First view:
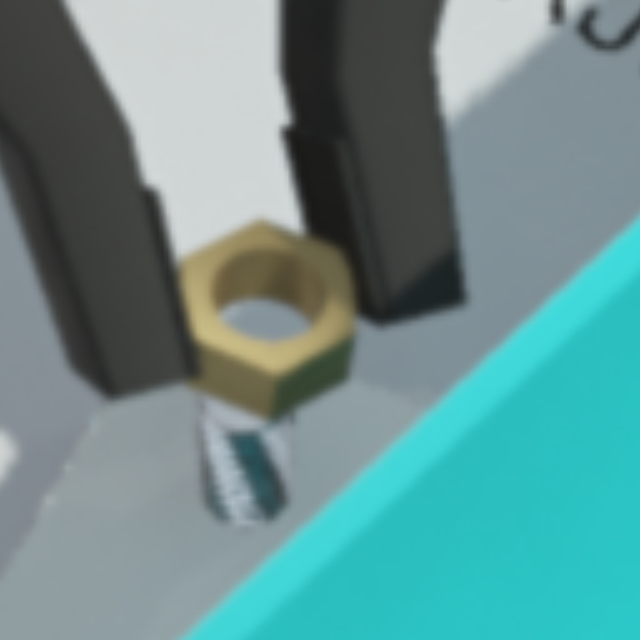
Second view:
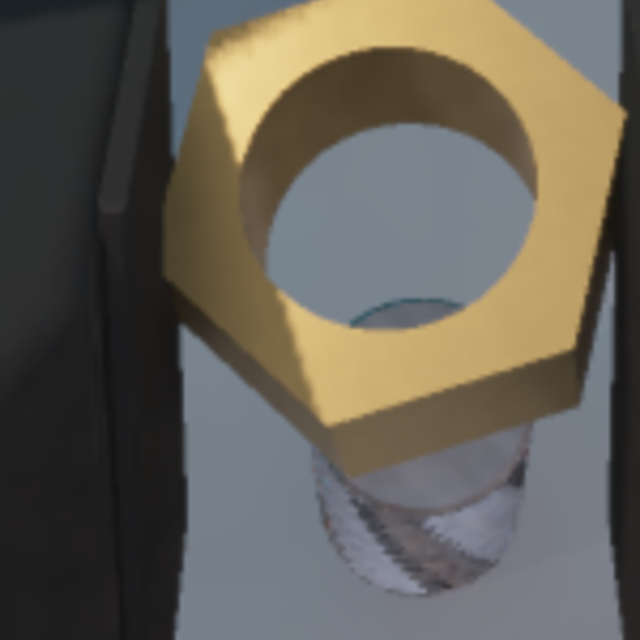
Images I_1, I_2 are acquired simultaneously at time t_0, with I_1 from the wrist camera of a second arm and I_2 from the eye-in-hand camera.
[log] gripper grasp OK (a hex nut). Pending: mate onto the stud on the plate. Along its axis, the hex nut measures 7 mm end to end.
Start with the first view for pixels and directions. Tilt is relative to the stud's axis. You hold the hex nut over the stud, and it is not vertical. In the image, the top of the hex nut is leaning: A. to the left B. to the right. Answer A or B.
B

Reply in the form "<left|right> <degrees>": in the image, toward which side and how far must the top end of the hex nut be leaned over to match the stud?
left 5

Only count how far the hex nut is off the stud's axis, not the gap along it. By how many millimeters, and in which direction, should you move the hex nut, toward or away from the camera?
2.1 mm away from the camera

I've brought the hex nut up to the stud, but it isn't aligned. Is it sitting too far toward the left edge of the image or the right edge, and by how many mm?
The right edge, 1.2 mm
